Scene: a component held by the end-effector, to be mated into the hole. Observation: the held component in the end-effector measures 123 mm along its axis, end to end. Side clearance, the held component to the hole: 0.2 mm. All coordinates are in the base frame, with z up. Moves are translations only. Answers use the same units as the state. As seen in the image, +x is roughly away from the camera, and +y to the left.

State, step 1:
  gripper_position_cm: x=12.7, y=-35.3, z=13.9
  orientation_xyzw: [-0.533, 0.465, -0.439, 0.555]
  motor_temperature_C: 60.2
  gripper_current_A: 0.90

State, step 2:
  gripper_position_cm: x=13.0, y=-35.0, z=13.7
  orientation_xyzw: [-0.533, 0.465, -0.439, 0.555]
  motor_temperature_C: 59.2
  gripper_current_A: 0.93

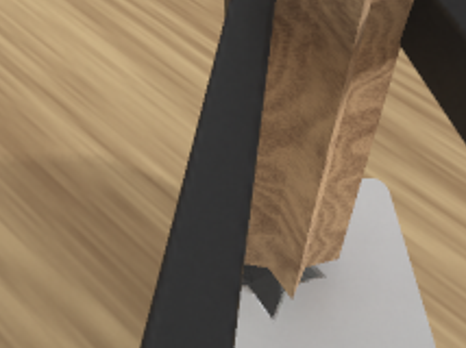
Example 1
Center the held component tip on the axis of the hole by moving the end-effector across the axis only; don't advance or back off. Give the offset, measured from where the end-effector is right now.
x=-0.3, y=0.4, z=0.0
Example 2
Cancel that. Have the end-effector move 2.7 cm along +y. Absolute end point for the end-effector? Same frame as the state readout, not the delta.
x=13.0, y=-32.3, z=13.7
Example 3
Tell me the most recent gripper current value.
0.93 A
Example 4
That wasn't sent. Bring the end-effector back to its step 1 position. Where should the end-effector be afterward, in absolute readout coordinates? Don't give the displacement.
x=12.7, y=-35.3, z=13.9
